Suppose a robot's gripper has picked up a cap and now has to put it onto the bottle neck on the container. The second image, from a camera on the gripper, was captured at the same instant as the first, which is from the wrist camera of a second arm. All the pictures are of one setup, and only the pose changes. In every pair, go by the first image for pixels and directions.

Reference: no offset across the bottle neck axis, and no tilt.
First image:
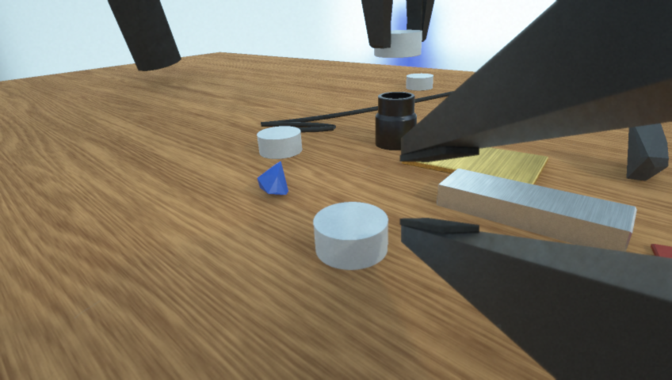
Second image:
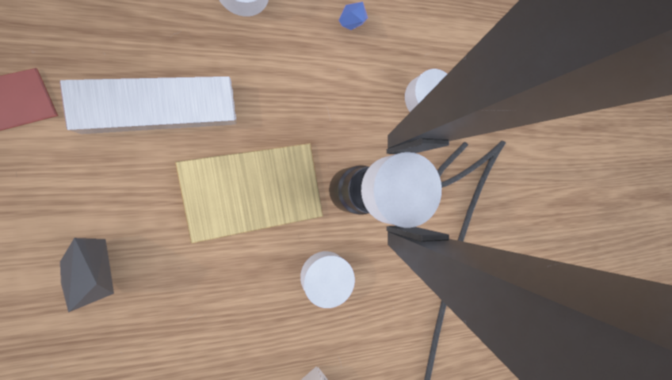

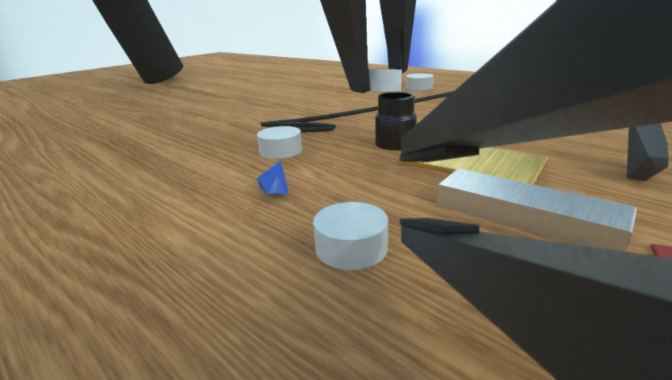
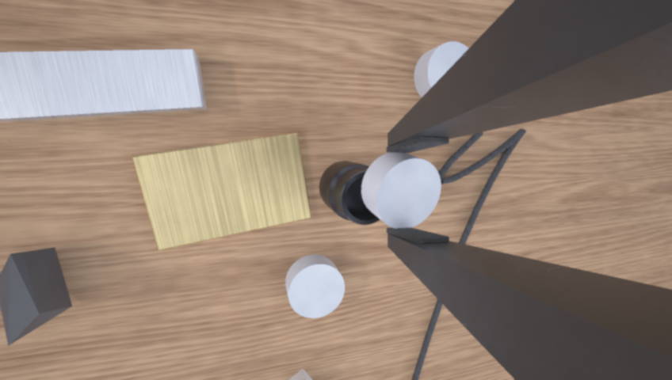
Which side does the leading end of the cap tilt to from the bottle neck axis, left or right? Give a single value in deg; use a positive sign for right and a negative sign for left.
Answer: -2
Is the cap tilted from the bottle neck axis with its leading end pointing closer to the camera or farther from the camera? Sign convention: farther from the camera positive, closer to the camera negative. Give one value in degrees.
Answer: -10
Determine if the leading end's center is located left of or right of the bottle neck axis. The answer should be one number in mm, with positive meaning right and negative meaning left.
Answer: -13.1
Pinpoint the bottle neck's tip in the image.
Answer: (396, 95)
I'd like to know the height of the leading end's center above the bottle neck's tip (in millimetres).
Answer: 3.1

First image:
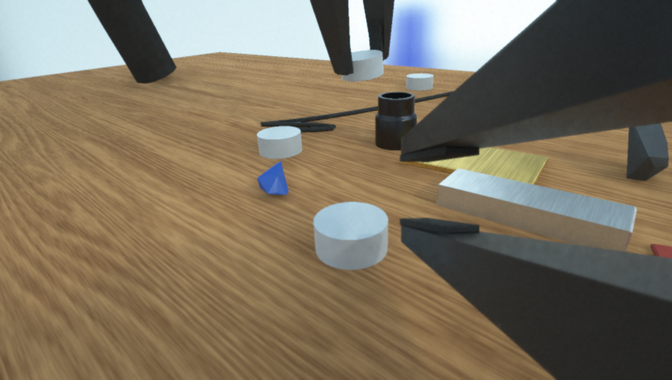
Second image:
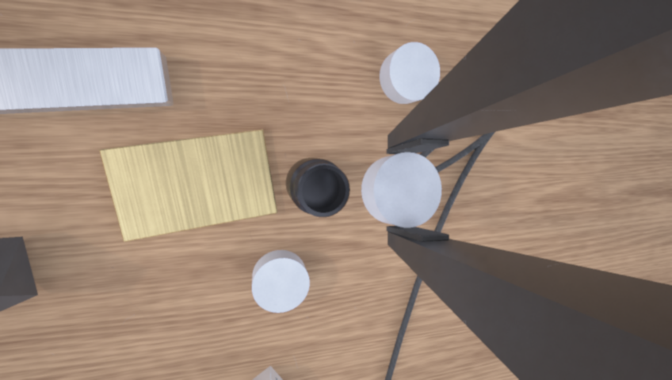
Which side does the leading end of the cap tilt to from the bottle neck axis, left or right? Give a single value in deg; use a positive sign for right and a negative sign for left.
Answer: 5
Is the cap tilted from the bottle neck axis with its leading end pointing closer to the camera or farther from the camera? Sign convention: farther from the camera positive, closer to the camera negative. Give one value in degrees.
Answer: 5
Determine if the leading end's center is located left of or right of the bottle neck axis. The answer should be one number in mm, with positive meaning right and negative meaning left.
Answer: -25.4
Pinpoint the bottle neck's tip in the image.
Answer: (396, 95)
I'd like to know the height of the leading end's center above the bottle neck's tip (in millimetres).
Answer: 12.1

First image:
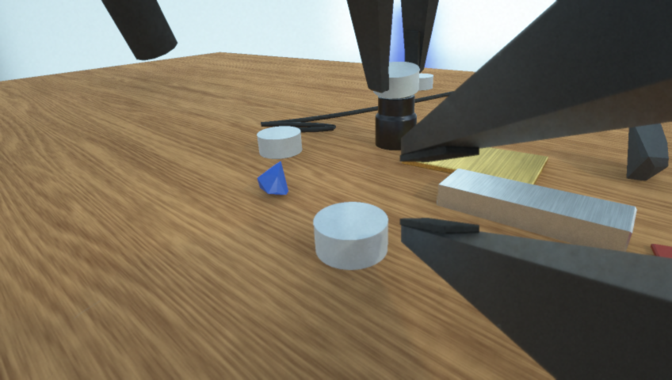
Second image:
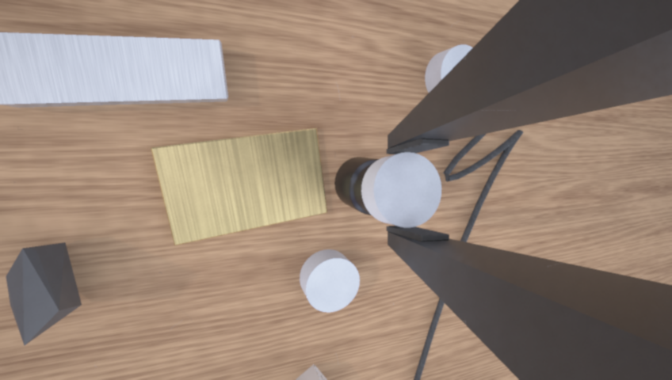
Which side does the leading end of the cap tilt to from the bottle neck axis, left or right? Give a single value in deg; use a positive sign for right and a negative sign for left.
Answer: 1
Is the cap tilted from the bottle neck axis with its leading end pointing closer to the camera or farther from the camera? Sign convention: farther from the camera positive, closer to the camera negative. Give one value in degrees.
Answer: 10
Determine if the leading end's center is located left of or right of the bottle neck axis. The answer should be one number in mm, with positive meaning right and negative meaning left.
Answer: -0.5
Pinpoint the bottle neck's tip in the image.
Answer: (396, 95)
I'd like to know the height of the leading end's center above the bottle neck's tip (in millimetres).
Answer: 4.6

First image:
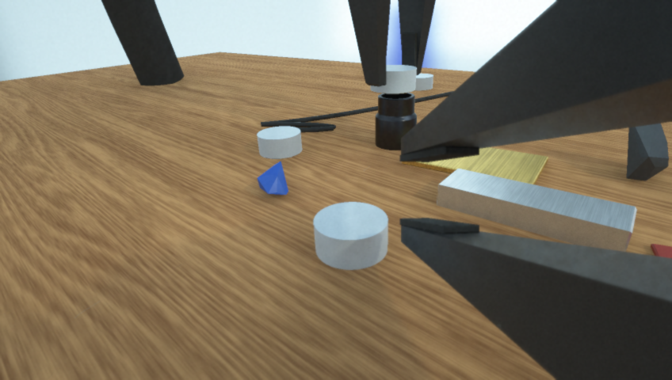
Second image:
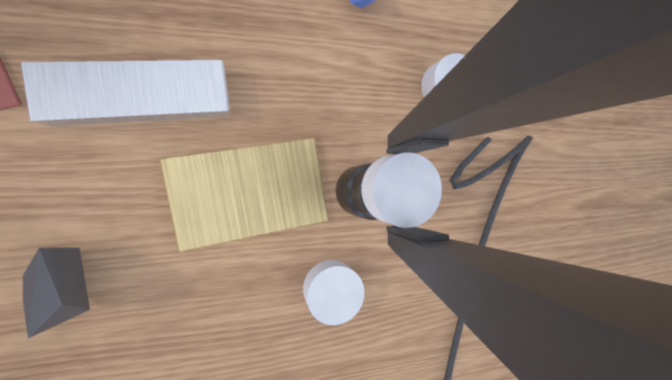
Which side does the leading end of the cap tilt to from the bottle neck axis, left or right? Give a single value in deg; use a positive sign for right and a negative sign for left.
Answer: -1
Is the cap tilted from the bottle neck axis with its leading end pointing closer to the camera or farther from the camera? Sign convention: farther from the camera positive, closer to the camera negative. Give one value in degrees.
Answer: -1
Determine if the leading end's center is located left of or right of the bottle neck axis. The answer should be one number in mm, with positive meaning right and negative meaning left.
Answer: -2.8
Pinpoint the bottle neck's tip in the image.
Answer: (396, 95)
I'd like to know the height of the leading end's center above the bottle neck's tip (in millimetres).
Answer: 4.5

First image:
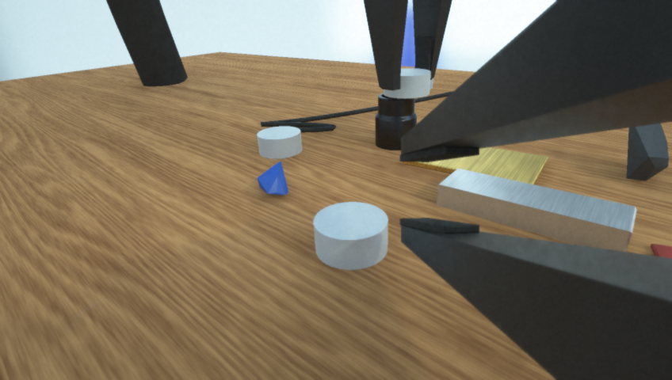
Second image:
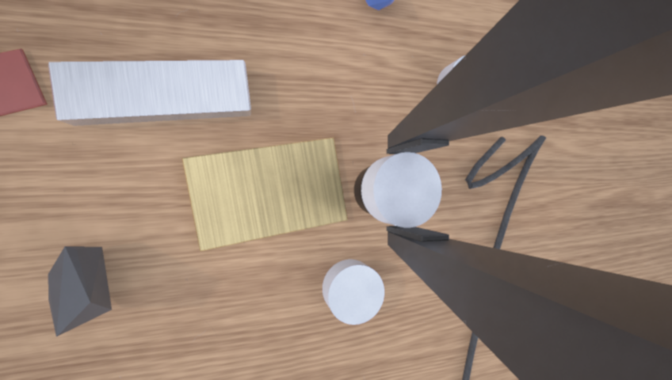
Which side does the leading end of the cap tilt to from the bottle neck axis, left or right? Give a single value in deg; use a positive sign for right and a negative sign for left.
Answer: 0
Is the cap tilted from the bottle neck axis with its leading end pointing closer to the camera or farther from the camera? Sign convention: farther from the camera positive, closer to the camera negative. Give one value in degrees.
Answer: 0
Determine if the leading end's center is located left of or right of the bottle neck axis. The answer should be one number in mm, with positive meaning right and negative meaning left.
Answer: 7.0
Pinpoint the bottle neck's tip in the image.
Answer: (396, 95)
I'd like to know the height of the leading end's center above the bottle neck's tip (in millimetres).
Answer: 2.4
